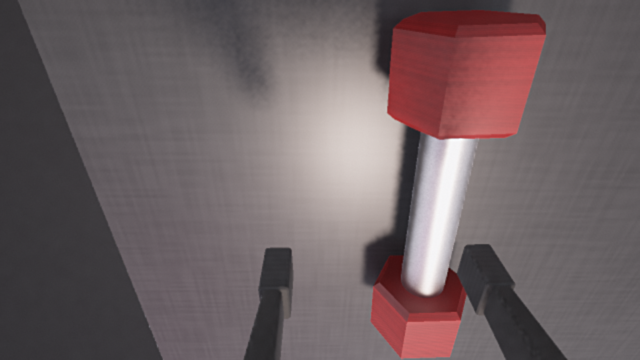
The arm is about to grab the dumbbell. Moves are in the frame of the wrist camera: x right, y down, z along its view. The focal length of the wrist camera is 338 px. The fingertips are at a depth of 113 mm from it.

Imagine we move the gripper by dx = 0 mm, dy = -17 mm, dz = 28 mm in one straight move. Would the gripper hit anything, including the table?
No.

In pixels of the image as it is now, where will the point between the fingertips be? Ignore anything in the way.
(364, 203)

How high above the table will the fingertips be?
44 mm

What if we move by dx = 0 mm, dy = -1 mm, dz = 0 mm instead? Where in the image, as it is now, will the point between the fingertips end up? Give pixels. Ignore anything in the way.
(376, 259)

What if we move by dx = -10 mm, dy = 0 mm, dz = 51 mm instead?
(338, 235)

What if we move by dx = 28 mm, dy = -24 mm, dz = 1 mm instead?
(458, 188)

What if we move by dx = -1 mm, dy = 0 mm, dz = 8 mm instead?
(370, 255)

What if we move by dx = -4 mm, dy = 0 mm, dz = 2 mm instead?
(363, 260)

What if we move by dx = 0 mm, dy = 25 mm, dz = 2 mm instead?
(375, 333)

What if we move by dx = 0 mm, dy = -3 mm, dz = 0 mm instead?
(376, 253)

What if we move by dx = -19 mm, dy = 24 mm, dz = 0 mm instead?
(318, 332)
